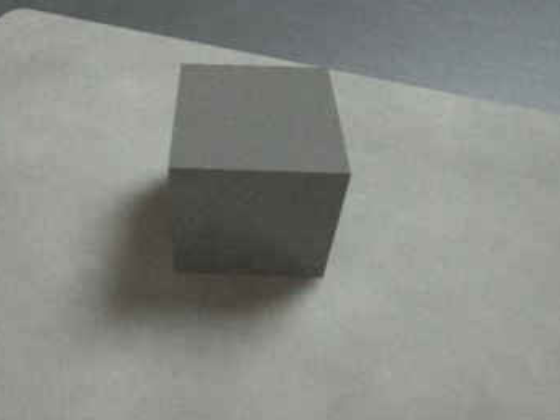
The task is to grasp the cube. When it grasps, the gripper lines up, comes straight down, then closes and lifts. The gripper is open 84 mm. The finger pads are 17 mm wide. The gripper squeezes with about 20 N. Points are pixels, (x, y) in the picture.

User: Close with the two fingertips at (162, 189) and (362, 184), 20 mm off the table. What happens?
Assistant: It's held firmly, and lifts cleanly.
